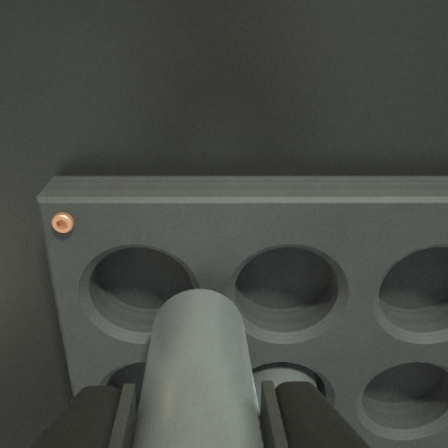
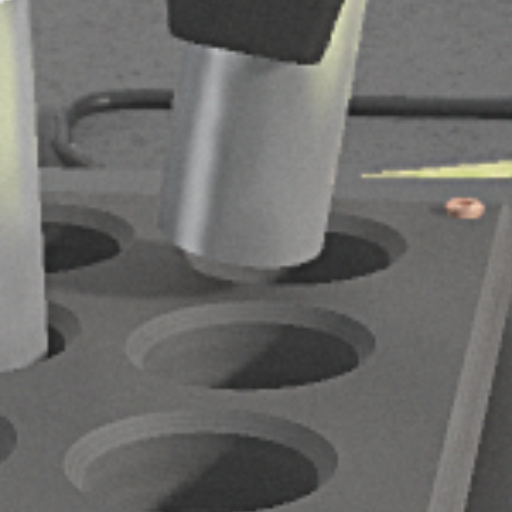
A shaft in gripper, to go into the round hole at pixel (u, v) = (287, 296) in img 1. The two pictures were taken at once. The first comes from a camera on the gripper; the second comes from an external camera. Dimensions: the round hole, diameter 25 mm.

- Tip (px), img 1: (198, 330)
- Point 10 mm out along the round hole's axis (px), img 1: (292, 325)
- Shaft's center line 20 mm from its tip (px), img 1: (198, 386)
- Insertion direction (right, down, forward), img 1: [0.00, -0.42, 0.91]
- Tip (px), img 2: (238, 230)
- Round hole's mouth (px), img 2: (249, 343)
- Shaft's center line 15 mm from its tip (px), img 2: (257, 118)
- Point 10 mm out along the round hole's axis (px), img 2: (246, 263)
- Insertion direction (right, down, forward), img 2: [0.08, 0.96, 0.25]
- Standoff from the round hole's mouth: 6.9 mm
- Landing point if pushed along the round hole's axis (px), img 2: (240, 282)
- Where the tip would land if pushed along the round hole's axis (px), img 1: (200, 311)
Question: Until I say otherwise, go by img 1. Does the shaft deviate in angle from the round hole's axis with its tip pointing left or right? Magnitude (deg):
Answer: 4° left
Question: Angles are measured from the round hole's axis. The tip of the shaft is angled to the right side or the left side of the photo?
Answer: It is angled to the left side.
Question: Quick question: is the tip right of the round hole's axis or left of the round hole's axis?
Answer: Left
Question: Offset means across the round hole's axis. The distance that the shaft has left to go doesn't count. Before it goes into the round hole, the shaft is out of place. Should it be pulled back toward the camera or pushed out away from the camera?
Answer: Pulled back
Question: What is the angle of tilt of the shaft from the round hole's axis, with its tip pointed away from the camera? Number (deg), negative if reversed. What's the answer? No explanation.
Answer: 11
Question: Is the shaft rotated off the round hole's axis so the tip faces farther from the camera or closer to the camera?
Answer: Farther
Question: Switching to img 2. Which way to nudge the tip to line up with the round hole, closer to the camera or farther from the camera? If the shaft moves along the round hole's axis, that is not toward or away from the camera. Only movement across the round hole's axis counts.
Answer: Closer
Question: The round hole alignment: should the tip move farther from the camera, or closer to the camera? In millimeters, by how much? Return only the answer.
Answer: 21.0 mm closer
